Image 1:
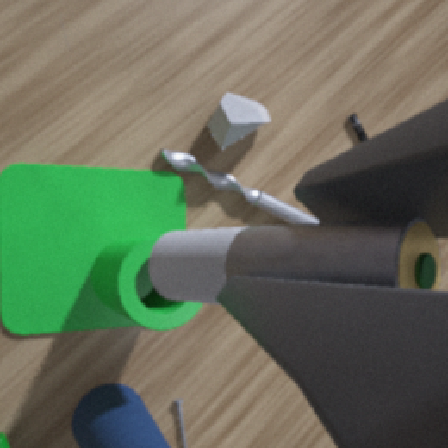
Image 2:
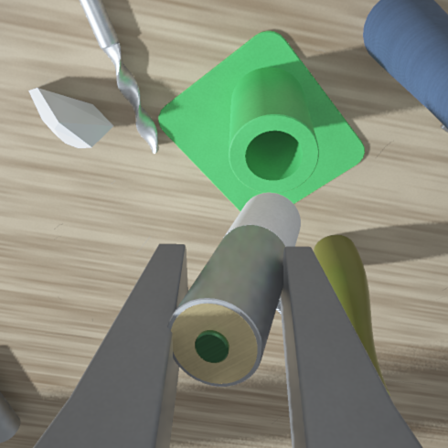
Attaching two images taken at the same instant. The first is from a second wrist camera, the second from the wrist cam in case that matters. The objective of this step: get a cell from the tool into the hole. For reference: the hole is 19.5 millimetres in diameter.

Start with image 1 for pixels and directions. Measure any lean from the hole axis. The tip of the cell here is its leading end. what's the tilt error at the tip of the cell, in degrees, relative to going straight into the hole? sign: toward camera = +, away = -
+19°
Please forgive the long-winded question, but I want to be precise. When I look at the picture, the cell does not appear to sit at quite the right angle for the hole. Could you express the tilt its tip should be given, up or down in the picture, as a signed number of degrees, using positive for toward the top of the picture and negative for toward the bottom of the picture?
+4°
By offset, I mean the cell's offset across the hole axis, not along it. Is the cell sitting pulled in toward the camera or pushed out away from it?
Pulled in toward the camera, 6 mm.
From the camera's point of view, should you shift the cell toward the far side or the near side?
The far side
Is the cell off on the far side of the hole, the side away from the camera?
No
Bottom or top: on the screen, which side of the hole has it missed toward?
top
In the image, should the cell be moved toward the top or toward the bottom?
Bottom
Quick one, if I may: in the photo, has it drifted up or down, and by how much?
Up, 6 mm
